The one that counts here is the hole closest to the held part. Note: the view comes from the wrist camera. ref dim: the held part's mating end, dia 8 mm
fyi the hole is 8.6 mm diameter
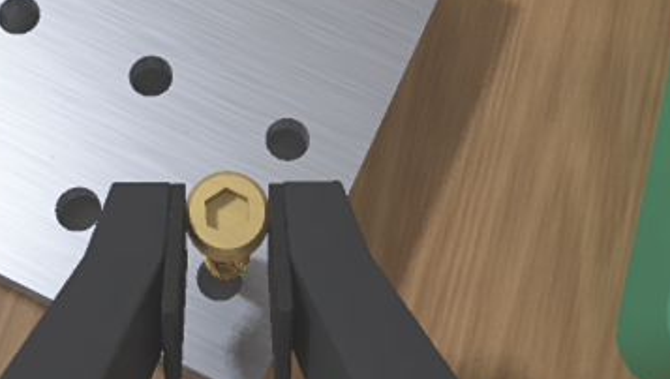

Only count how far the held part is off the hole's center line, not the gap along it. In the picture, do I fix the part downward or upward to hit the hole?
Fix it downward in the picture.

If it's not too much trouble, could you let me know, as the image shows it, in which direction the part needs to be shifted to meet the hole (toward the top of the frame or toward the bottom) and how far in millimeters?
Toward the bottom of the frame, 2 mm

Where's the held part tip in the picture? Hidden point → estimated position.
[227, 257]

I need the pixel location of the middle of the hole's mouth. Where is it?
[219, 277]

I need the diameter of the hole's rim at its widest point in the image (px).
47 px

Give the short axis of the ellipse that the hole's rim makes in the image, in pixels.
47 px

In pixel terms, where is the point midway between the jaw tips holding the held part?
[227, 223]

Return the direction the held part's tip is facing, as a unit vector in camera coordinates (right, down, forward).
[-0.03, 0.32, 0.95]

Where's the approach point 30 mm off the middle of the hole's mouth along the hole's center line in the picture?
[218, 246]

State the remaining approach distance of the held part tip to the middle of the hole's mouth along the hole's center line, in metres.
Unclear when looking along the axis: probably 0.000 to 0.011 m. A side view would help.

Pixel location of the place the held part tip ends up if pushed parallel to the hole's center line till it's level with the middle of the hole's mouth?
[227, 265]

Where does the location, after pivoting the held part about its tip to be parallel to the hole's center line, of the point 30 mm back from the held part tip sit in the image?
[227, 222]

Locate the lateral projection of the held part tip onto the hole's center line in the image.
[219, 270]
